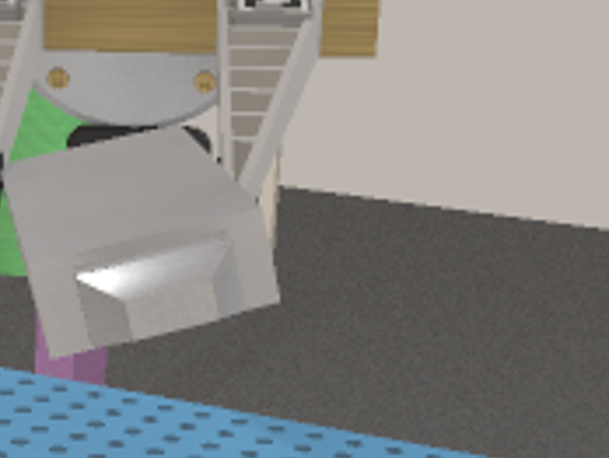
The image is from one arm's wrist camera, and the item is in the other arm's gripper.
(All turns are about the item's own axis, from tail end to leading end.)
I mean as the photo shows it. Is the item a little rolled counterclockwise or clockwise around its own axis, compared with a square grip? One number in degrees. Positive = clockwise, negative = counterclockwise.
-13
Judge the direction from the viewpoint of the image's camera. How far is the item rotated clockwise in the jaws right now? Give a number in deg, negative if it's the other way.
-13
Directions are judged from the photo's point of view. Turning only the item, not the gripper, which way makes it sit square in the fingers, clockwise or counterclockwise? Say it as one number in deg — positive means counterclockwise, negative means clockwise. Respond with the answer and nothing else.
-13
